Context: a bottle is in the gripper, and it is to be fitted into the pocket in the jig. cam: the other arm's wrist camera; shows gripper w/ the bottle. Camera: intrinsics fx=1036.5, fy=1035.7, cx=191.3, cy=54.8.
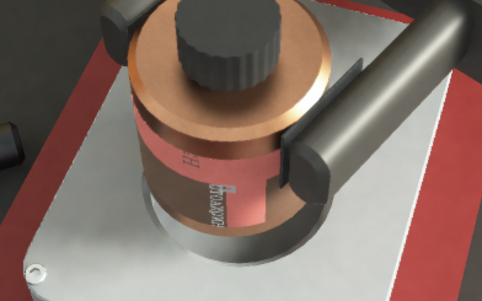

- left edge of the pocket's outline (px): (149, 180)
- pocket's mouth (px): (238, 178)
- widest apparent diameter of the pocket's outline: 177 px
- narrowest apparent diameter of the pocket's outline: 153 px
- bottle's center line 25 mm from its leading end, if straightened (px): (230, 105)
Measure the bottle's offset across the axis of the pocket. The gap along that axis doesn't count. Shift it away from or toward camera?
Away
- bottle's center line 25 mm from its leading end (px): (230, 105)
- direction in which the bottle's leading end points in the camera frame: [0.04, 0.61, 0.79]
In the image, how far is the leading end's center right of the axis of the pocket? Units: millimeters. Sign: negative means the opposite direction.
-1.5
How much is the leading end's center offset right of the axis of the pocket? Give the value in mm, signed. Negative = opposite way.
-1.5
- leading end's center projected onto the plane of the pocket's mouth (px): (232, 183)
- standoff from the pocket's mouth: 10.9 mm
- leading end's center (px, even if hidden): (231, 161)
